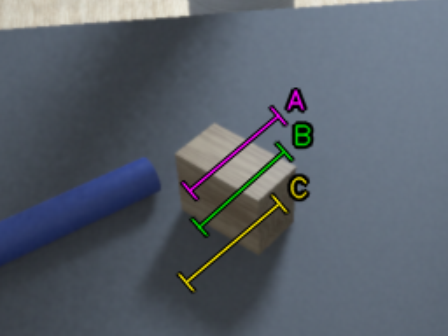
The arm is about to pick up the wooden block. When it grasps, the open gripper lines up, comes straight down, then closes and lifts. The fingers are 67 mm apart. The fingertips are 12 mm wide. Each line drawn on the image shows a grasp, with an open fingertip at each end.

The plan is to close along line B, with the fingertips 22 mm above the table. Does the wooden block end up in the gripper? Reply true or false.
true
